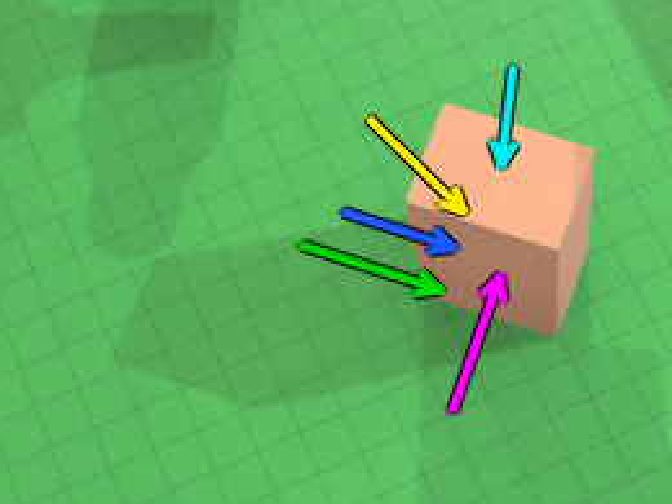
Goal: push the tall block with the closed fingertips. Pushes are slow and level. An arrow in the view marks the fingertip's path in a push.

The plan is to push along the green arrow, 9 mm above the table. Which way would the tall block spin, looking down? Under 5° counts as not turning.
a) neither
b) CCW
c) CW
b
